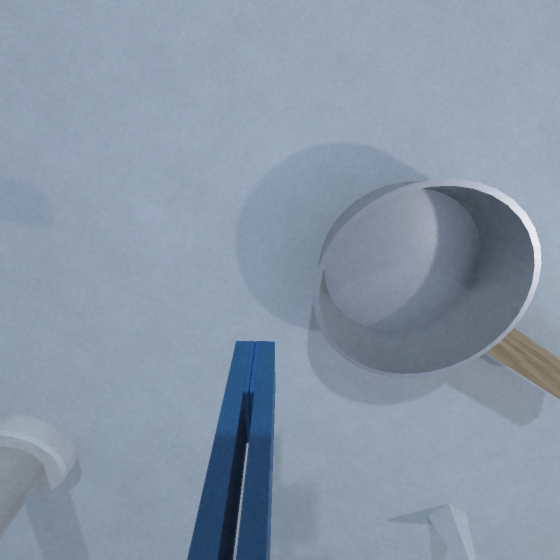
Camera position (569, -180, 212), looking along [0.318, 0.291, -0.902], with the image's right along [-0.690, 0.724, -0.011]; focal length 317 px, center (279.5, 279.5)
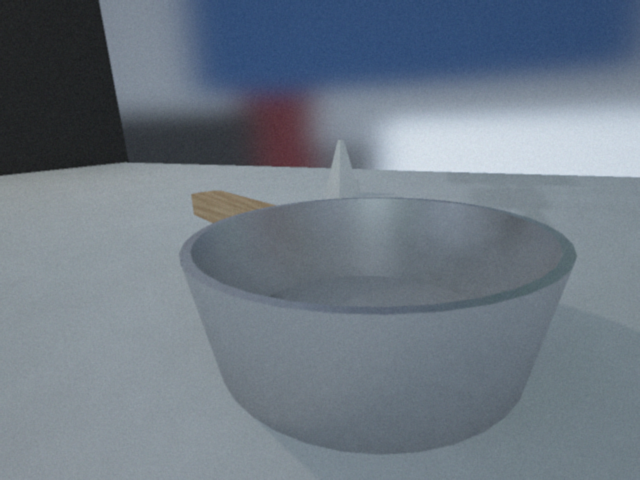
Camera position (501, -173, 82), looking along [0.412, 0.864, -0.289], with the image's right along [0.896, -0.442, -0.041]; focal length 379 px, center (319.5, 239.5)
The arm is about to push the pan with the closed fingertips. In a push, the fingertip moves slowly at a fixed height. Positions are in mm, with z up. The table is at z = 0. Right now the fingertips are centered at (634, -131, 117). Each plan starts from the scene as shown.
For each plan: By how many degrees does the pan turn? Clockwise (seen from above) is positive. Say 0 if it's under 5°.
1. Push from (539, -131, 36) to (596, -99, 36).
-33
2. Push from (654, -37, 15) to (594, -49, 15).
0
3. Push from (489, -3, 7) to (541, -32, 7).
0
